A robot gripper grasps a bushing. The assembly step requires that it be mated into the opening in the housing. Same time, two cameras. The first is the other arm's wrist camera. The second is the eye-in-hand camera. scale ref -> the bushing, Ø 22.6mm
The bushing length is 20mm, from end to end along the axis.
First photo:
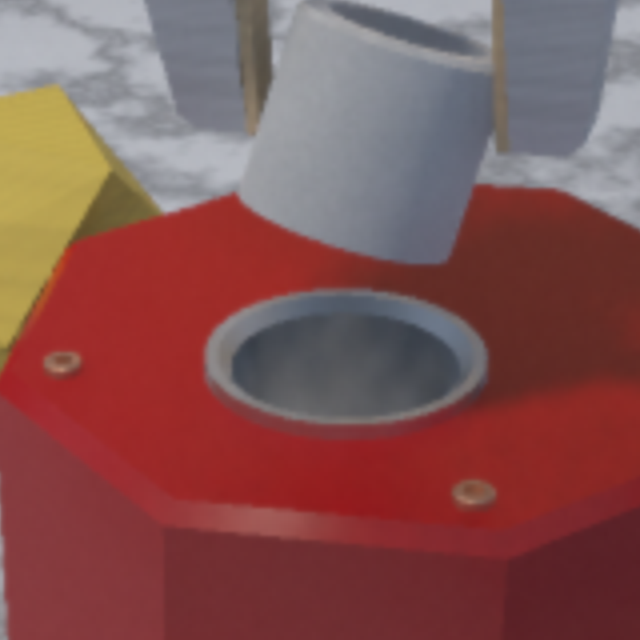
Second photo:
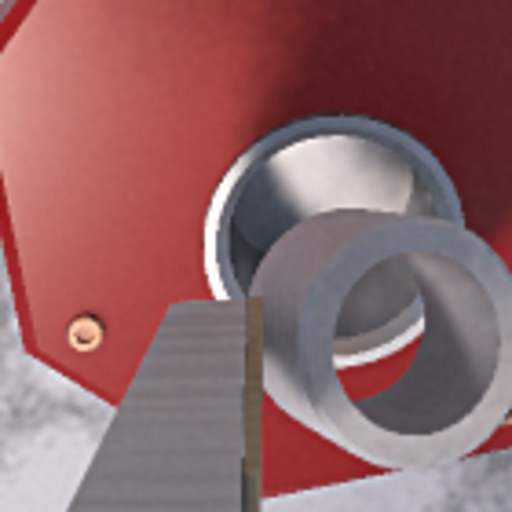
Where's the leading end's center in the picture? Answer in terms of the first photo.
[343, 223]
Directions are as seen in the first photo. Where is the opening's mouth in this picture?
[345, 353]
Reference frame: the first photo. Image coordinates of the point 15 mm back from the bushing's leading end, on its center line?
[390, 82]
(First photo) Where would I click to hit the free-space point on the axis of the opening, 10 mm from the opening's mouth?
[347, 269]
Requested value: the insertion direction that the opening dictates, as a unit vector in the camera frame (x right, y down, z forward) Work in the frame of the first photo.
[0.04, 0.83, 0.56]
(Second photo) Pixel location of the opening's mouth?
[335, 243]
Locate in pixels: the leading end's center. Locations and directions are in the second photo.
[350, 318]
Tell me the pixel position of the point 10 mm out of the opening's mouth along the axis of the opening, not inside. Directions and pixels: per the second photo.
[344, 277]
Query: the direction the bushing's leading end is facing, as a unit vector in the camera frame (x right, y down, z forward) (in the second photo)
[-0.29, 0.17, 0.94]
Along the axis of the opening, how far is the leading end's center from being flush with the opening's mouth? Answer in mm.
16.2 mm
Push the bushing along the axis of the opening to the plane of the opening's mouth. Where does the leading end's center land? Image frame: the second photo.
[335, 259]
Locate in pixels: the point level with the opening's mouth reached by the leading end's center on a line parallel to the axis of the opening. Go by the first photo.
[339, 362]
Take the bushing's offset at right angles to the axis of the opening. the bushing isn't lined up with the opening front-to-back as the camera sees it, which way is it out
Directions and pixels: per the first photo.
forward, toward the camera
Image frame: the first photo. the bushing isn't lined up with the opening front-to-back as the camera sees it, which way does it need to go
back, away from the camera
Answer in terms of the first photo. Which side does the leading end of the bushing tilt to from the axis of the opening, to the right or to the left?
left
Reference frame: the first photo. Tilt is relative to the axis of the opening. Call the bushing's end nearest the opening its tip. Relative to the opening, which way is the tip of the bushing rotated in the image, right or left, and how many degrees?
Left, 16.4 degrees
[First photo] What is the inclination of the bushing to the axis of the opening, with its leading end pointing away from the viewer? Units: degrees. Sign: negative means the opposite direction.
-13.1
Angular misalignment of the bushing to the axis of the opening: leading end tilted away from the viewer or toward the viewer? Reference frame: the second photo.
away
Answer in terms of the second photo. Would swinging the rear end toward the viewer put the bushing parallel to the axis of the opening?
no
